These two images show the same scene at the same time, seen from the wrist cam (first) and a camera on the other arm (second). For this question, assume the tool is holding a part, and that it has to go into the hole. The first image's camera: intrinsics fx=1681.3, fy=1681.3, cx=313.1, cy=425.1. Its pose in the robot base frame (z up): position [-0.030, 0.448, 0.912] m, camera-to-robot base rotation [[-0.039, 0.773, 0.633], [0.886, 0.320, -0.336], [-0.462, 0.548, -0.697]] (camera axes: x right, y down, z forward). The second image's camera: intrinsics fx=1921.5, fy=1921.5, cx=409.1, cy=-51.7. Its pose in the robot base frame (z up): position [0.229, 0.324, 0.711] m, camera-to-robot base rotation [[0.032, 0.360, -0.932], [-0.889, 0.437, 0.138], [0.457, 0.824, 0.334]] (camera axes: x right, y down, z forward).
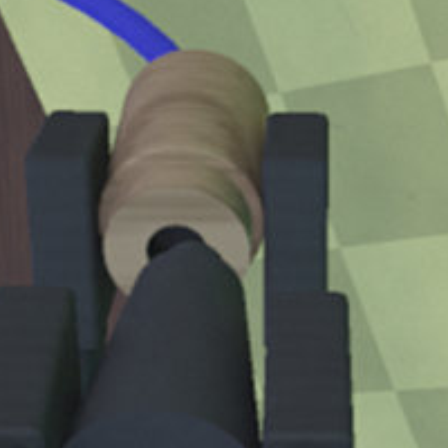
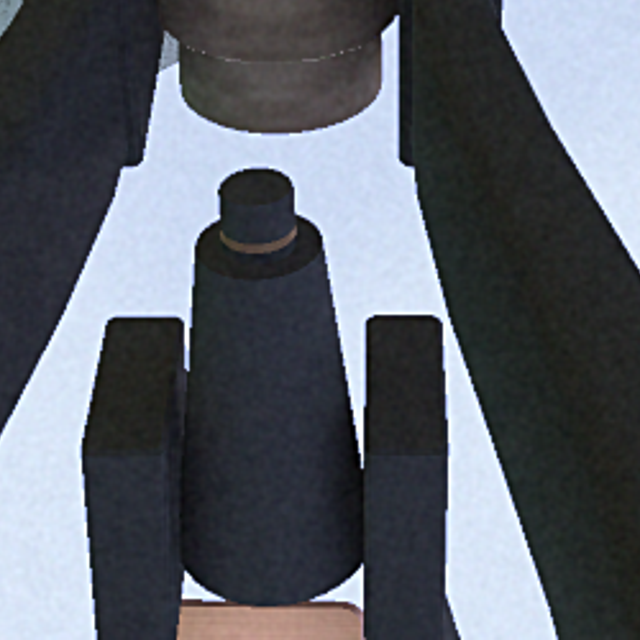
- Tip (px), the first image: (194, 267)
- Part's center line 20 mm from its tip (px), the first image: (178, 369)
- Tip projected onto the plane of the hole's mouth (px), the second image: (250, 47)
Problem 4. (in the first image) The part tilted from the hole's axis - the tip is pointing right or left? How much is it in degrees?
Right, 1°
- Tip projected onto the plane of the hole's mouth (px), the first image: (202, 205)
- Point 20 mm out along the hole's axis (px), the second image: (287, 277)
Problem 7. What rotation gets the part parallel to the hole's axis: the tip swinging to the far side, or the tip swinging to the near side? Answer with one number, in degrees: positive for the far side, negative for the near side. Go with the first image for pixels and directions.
+1
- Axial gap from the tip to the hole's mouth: 14.3 mm
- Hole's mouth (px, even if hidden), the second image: (281, 82)
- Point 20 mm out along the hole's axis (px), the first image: (163, 342)
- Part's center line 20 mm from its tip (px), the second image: (266, 365)
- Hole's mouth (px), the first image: (177, 252)
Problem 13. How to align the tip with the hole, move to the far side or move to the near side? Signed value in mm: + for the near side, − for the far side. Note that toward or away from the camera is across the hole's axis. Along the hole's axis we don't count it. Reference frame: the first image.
-6.5
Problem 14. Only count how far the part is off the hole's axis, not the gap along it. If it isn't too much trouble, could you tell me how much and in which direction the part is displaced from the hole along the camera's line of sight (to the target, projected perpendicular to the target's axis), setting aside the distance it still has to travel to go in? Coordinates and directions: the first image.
6.5 mm toward the camera
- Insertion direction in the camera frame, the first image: [0.01, -0.57, 0.82]
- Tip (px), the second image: (255, 186)
